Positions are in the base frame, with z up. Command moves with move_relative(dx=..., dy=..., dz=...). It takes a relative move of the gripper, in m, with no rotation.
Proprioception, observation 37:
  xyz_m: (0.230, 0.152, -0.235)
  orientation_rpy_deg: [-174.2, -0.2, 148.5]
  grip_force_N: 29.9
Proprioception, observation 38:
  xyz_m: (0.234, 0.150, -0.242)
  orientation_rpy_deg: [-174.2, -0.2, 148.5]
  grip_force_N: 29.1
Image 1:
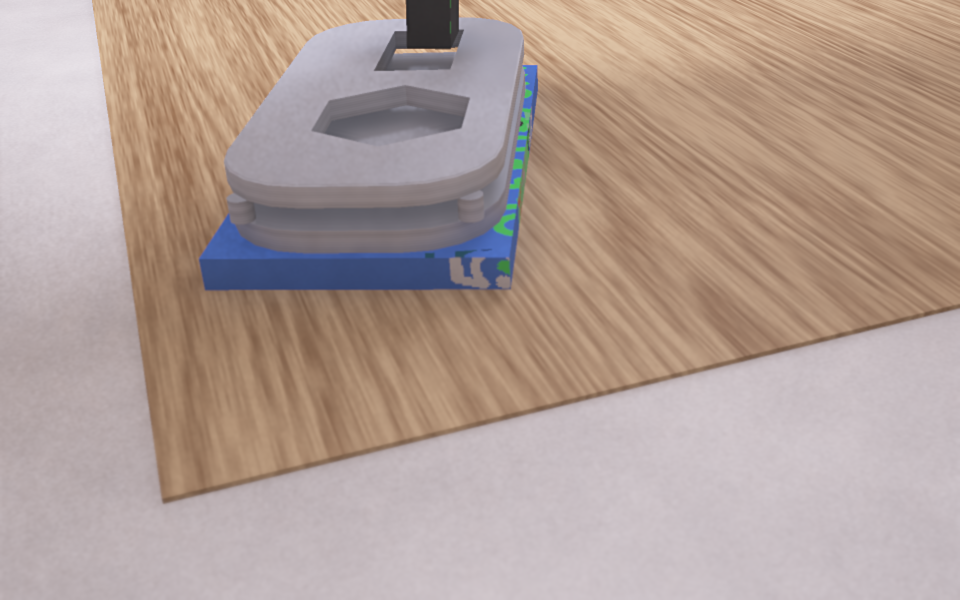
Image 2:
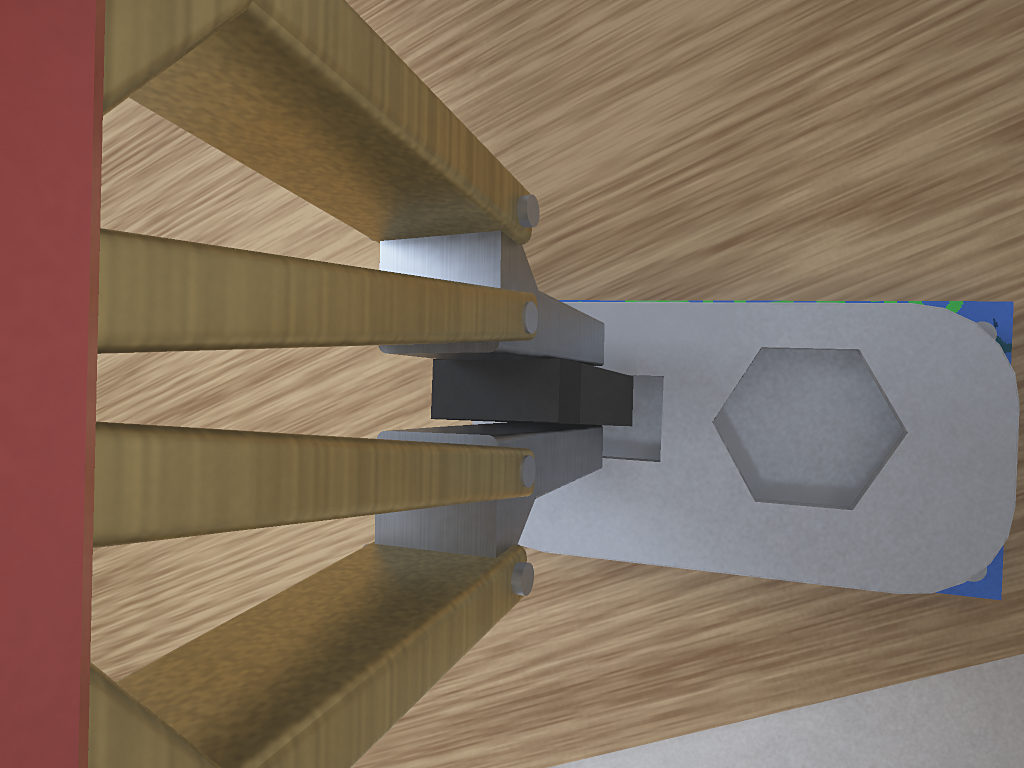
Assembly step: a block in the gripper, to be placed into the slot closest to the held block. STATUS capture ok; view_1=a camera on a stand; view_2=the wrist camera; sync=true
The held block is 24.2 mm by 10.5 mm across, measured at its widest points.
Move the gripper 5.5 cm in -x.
move_relative(dx=-0.055, dy=0.000, dz=0.000)
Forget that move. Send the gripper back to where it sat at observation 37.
move_relative(dx=-0.004, dy=0.002, dz=0.007)
